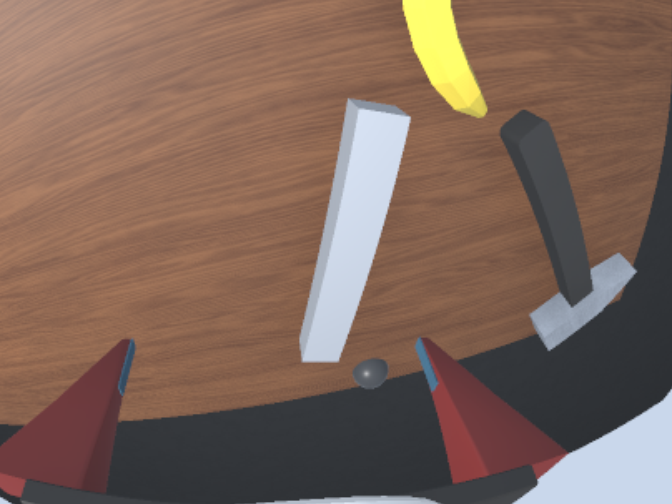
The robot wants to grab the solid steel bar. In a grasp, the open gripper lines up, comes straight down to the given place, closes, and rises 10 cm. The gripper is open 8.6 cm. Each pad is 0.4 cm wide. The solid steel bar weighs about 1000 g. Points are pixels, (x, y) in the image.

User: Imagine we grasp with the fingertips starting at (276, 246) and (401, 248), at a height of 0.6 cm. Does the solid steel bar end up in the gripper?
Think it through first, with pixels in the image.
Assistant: Way in: clear.
The fingers overlap it by 1.8 cm from their tips.
Width at the pads: 2.8 cm
Once gripped, the pads press on it head-on.
Weight: about 1000 g
Center of mass: (345, 252), 0.1 cm horizontally from the middle of where it's gripped
The pads can hold that.
Answer: Yes.
